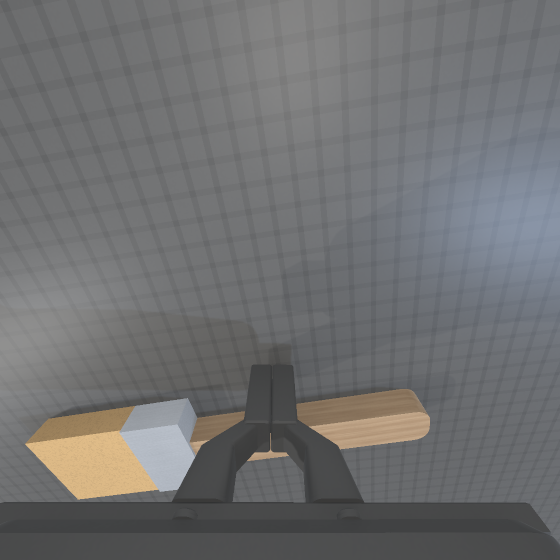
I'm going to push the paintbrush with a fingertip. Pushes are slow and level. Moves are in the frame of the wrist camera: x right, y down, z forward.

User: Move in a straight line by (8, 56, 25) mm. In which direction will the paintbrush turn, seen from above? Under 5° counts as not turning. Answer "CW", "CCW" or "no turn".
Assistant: CW

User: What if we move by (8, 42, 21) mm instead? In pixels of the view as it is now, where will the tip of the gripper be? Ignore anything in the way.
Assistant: (290, 444)

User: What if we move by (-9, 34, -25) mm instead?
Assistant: (240, 519)
